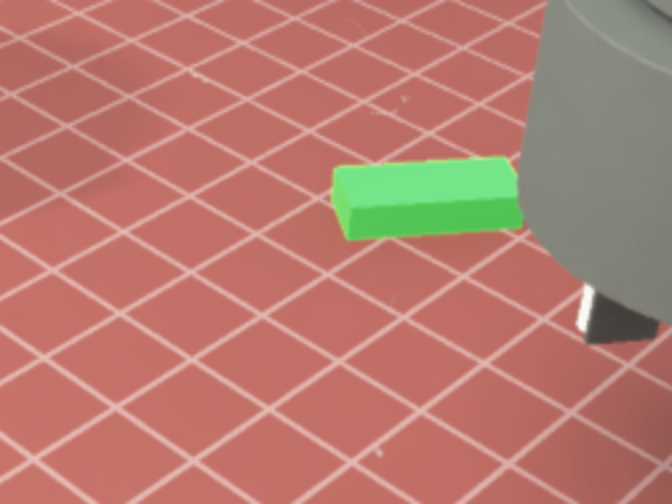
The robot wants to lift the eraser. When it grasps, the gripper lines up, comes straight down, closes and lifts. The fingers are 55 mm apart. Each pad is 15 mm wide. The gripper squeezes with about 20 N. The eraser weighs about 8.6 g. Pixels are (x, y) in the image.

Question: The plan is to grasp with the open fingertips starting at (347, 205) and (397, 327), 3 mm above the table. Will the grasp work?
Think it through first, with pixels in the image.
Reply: Way in: a finger hits the eraser at (340, 182).
Answer: No.
